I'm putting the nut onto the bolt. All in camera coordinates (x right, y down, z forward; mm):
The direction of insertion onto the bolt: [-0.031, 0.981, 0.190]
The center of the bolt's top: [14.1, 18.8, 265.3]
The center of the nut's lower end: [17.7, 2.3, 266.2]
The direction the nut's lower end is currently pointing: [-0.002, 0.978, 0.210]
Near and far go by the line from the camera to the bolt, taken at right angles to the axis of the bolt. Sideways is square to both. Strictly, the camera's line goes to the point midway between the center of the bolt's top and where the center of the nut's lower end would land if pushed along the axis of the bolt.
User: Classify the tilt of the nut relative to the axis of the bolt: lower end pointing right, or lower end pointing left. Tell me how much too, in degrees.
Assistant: Right, 2°
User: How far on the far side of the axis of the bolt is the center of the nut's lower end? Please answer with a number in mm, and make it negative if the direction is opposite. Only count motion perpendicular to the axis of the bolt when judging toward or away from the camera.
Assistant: 4.3
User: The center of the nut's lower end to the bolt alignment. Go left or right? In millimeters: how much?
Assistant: Left, 2.8 mm
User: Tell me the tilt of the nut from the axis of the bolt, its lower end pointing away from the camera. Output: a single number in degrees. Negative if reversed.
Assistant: 1
